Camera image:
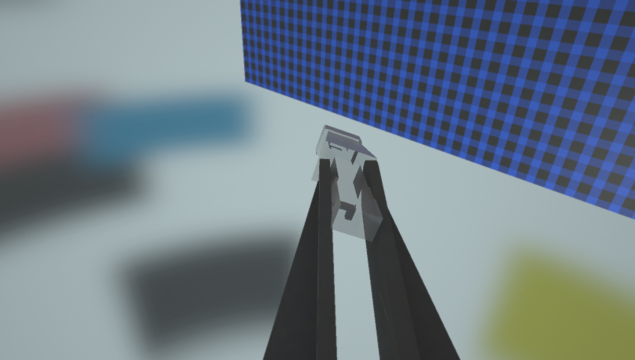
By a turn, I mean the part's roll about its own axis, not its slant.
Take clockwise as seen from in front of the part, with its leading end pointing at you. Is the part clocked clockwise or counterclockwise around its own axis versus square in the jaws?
Counterclockwise
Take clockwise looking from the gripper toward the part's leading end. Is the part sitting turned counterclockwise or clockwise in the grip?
Clockwise
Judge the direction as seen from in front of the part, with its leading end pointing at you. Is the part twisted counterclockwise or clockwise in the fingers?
Counterclockwise
